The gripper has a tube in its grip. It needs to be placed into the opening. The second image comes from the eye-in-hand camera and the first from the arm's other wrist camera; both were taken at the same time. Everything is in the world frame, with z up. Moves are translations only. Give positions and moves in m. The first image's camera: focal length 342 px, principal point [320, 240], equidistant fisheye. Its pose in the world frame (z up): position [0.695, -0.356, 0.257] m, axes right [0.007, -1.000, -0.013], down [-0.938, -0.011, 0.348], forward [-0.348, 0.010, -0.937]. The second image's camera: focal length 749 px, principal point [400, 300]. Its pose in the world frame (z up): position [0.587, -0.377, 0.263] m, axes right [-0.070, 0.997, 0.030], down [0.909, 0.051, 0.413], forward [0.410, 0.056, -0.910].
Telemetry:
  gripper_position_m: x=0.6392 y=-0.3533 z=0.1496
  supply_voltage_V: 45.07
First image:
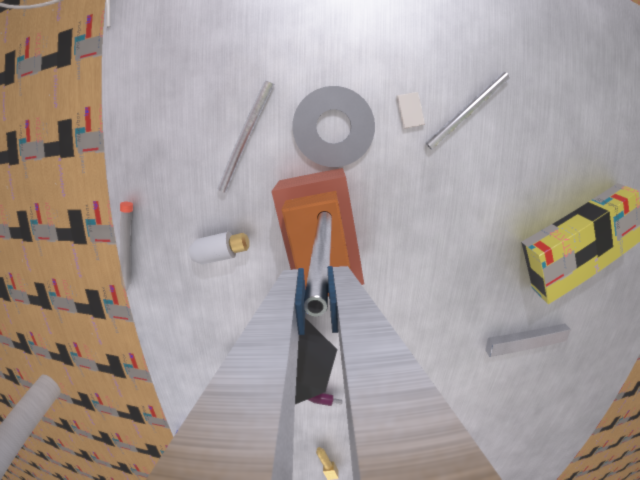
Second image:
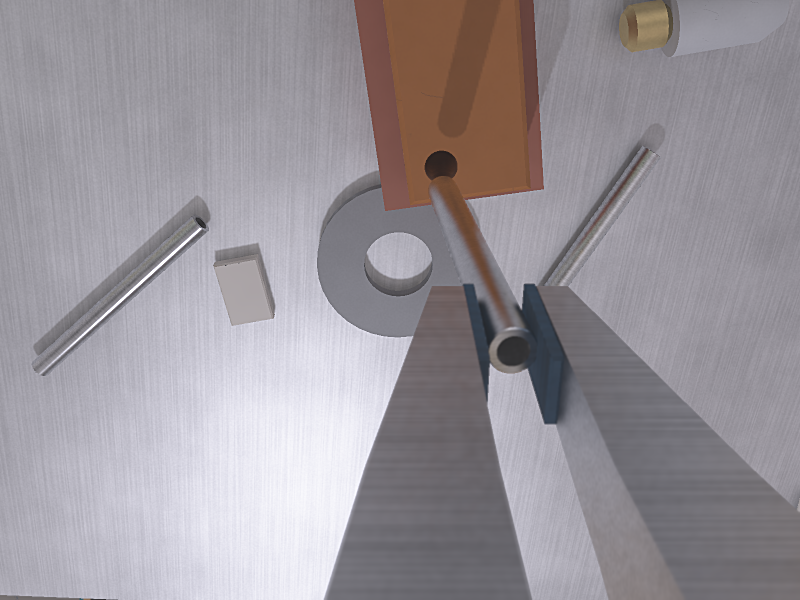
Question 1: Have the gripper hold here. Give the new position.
x=0.6392 y=-0.3533 z=0.1496

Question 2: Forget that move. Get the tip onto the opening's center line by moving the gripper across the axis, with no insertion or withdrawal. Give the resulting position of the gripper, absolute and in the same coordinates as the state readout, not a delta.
x=0.6359 y=-0.3531 z=0.1496
